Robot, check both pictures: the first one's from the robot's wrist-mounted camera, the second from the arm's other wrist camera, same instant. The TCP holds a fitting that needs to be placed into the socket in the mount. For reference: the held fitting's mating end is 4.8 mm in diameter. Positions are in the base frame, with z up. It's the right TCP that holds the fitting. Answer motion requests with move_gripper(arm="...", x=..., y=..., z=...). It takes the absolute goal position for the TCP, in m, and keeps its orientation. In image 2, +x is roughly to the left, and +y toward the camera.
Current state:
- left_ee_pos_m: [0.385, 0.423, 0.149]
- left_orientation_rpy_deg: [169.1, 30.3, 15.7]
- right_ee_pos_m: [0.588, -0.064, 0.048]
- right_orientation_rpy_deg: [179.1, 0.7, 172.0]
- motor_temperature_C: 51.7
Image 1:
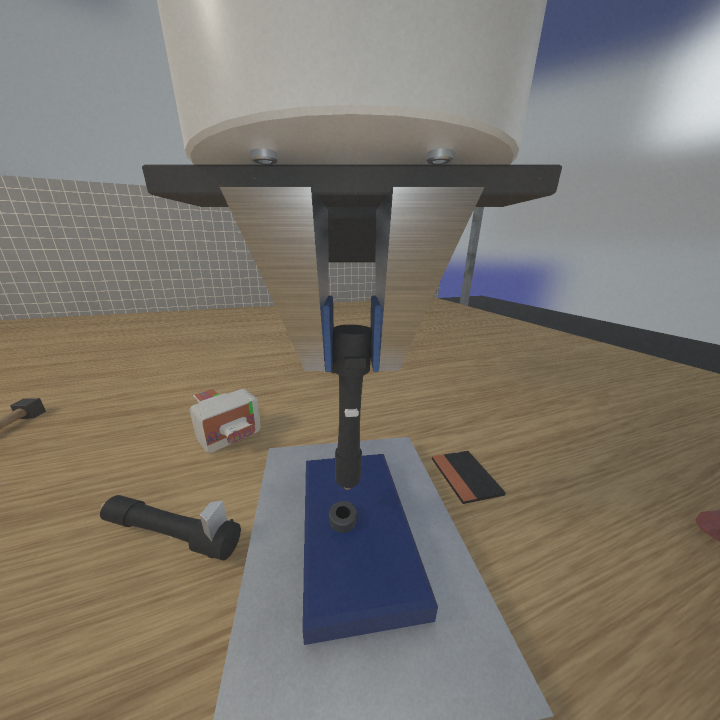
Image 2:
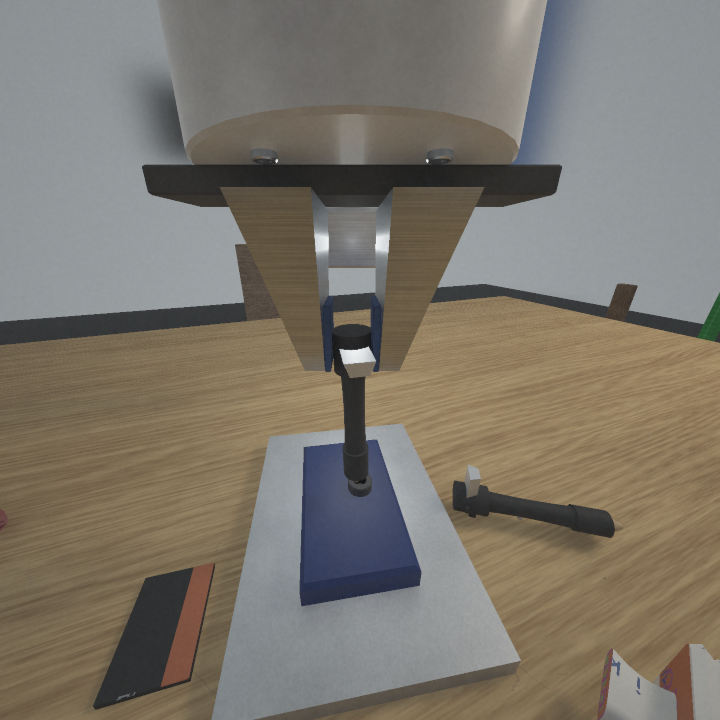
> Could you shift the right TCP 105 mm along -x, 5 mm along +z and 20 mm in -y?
move_gripper(arm="right", x=0.483, y=-0.084, z=0.053)

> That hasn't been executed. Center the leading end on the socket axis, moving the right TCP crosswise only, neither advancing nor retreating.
move_gripper(arm="right", x=0.586, y=-0.070, z=0.048)
